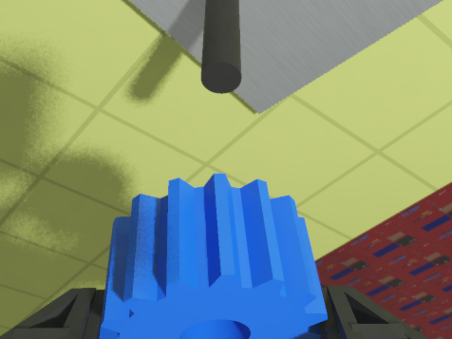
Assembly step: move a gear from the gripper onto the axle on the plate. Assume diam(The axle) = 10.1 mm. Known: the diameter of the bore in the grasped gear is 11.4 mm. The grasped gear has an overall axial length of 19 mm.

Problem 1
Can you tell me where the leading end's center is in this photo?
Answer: (209, 238)
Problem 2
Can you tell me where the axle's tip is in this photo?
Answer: (221, 78)
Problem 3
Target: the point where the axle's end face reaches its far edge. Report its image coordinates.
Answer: (220, 93)
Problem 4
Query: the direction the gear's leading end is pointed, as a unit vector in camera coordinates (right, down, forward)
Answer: [-0.10, -0.65, 0.75]
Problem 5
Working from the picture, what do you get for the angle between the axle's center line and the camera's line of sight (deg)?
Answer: 39.1°
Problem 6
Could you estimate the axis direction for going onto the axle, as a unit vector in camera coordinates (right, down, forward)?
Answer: [-0.02, -0.68, 0.73]
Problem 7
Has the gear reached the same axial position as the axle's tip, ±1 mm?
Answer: no
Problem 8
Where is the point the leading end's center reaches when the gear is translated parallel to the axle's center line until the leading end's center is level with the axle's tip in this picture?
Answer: (214, 91)
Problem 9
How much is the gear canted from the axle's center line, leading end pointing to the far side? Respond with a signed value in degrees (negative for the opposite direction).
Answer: +2.2
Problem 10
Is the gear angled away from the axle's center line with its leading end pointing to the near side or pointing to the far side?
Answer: far side
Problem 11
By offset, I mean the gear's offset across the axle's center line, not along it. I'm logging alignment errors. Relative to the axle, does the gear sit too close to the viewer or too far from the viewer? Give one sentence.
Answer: It sits too far from the viewer.
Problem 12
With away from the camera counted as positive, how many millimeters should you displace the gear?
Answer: -4.2 mm
